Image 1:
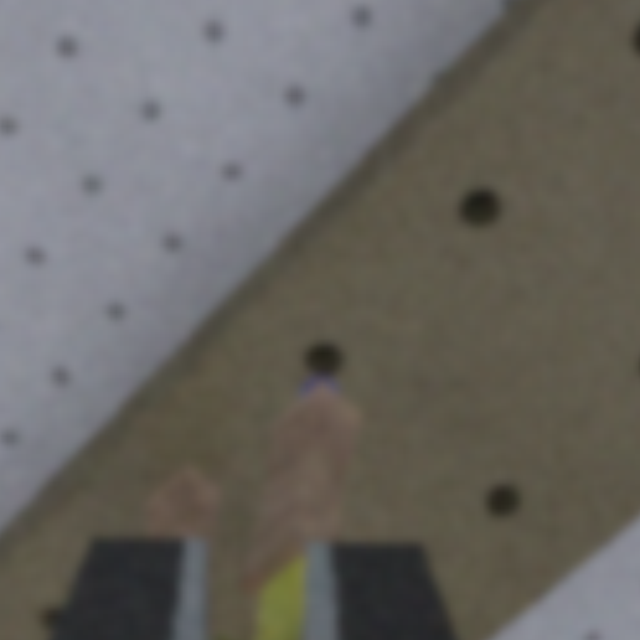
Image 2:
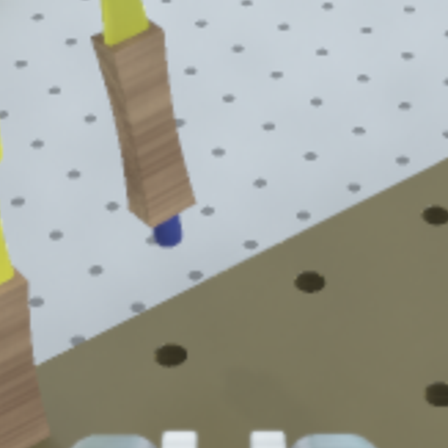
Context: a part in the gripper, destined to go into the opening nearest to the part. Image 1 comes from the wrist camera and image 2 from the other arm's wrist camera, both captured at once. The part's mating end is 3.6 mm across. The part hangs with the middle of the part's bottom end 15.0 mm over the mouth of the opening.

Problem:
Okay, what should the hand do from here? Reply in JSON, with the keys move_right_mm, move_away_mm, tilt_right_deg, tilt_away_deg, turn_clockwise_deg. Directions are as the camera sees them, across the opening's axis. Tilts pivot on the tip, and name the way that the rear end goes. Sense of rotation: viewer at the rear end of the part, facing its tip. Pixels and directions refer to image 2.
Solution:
{"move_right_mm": -0.9, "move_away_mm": -5.0, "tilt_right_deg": 6, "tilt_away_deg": -2, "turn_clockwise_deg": 0}
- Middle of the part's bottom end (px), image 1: (321, 391)
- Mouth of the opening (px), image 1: (324, 360)
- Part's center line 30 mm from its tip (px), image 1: (288, 580)
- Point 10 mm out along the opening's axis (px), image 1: (326, 410)
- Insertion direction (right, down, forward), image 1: [-0.01, -0.57, 0.82]
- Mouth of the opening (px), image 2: (170, 355)
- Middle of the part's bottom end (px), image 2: (169, 239)
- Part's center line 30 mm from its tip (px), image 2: (127, 34)
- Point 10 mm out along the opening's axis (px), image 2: (166, 296)
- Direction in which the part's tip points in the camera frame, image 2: [0.11, 0.78, 0.62]
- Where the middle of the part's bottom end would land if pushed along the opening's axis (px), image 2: (175, 327)
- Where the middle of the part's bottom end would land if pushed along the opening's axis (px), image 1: (319, 316)
